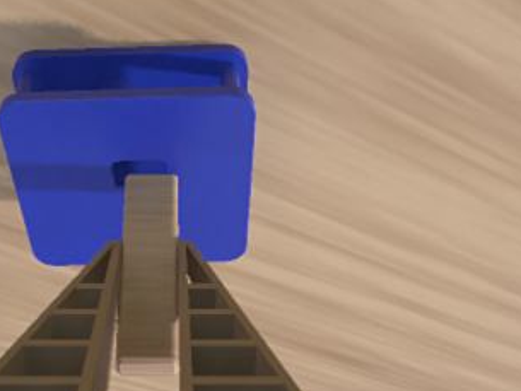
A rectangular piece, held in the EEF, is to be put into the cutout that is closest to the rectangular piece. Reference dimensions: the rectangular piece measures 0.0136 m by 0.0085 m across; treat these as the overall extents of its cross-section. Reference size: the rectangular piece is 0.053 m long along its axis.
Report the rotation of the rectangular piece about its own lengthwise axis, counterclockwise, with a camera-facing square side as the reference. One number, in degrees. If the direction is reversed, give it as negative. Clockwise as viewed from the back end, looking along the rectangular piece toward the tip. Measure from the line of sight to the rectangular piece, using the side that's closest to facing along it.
2.6
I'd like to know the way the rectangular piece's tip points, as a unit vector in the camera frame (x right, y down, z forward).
[0.00, -0.80, 0.60]
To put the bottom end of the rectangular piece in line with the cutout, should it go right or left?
Left
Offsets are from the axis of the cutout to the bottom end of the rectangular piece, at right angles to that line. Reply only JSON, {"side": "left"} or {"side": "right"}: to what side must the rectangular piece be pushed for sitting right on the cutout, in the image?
{"side": "left"}
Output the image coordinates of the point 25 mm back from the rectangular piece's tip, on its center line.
x=150, y=260
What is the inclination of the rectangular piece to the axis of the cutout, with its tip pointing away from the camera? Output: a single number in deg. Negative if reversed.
-9.3
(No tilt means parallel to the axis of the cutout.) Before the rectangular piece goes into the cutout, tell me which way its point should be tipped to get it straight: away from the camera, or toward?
Away
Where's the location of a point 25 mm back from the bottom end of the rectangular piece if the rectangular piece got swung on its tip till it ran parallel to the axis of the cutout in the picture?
x=150, y=250
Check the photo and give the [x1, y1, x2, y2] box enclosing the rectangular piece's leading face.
[129, 174, 174, 190]
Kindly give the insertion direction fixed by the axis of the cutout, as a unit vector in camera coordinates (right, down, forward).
[-0.01, -0.69, 0.72]
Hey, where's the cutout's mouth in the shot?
x=139, y=174
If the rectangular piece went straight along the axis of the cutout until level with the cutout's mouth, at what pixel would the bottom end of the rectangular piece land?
x=152, y=180
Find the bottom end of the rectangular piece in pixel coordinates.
x=152, y=182
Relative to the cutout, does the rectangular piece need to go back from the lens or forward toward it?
Forward toward the lens, 2 mm.
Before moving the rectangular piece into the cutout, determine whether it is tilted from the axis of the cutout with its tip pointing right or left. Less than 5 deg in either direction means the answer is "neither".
neither
